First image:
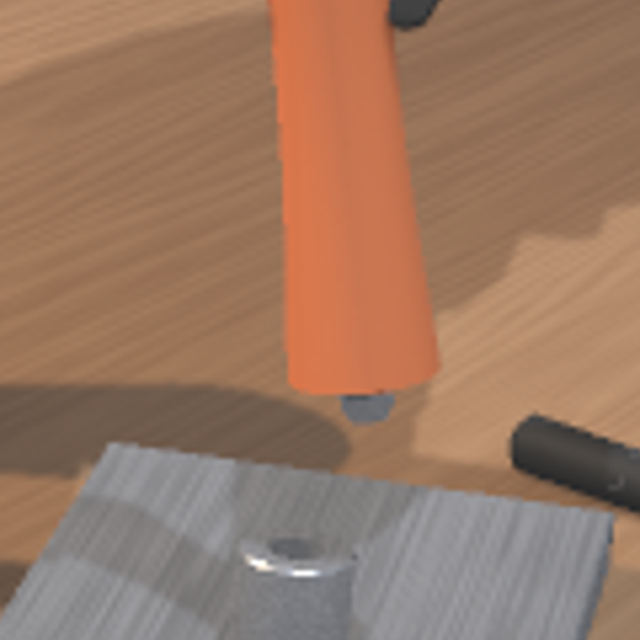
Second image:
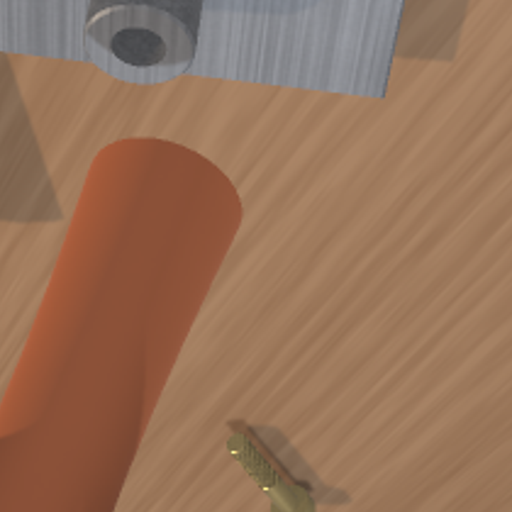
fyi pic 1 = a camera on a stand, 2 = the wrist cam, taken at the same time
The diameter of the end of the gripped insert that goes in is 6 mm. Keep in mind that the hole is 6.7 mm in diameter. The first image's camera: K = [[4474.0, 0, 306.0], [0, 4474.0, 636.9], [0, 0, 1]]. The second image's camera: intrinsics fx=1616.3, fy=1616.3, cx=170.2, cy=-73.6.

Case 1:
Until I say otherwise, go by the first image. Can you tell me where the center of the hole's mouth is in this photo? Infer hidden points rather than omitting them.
(297, 548)
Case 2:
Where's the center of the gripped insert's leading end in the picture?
(368, 418)
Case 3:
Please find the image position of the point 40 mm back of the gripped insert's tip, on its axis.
(335, 68)
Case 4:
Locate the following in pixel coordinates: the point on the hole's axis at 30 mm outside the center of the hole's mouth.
(319, 299)
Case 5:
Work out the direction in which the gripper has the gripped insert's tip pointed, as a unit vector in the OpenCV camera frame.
[0.09, 0.94, 0.32]
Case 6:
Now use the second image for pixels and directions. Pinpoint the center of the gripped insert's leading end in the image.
(178, 161)
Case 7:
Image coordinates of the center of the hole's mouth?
(138, 47)
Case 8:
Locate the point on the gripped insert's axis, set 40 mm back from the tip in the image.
(51, 468)
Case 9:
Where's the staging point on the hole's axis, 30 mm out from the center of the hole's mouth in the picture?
(100, 253)
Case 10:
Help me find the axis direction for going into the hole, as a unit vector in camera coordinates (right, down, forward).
[0.12, -0.67, 0.74]
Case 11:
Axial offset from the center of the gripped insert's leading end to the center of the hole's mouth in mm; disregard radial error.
16.8 mm
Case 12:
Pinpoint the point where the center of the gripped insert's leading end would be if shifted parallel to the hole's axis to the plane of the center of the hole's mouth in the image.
(195, 52)
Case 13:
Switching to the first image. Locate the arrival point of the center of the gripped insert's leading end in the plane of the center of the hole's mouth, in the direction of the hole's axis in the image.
(355, 556)
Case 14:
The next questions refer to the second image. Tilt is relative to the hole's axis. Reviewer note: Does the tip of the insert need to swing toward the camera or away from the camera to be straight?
The tip needs to swing 2.0° toward the camera.
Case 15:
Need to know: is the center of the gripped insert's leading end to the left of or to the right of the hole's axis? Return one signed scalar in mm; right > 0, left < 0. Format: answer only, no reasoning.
6.7
